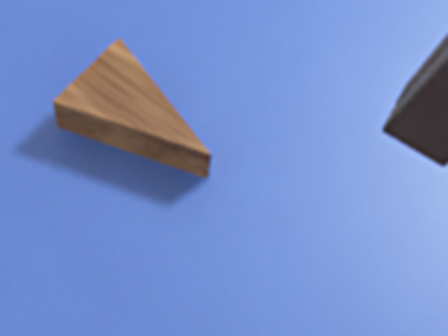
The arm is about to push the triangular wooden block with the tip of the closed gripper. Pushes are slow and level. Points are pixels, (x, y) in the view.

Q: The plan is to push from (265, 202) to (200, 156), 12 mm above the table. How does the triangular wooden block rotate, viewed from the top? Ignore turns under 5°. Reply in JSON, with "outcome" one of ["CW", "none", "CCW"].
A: {"outcome": "none"}
